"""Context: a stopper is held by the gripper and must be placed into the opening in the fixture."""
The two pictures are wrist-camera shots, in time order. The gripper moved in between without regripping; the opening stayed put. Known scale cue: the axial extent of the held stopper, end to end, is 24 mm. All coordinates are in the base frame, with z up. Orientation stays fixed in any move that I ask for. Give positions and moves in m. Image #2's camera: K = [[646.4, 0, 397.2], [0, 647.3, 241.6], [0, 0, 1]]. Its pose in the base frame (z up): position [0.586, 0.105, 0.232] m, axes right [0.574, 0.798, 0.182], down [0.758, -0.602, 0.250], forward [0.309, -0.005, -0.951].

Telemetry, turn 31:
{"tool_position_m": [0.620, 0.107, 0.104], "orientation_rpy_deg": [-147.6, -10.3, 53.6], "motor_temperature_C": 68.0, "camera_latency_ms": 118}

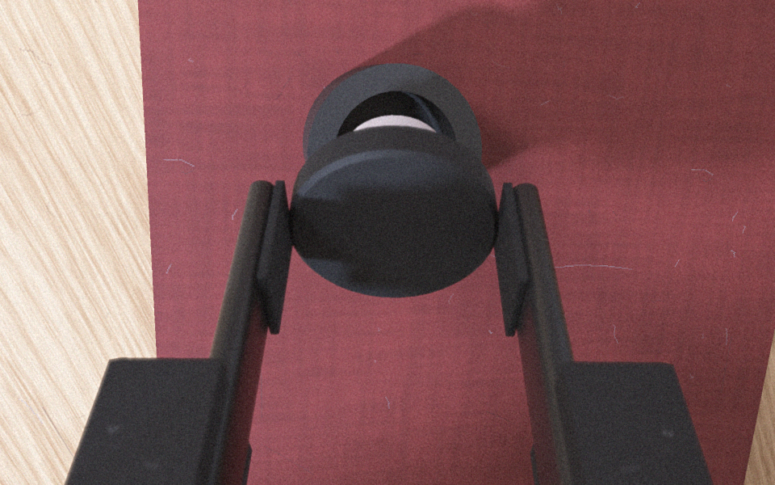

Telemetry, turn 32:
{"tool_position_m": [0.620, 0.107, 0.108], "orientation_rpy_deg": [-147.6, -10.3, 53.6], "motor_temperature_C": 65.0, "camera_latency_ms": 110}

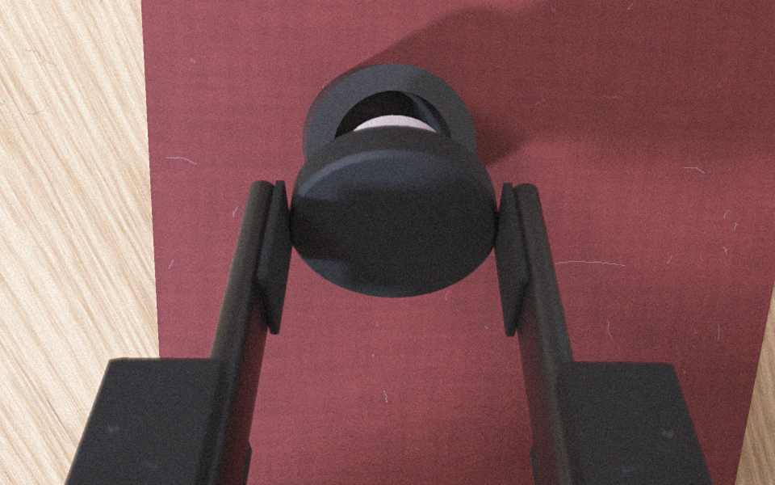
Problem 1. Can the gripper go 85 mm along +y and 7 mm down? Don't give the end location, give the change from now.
[0.000, 0.085, -0.007]
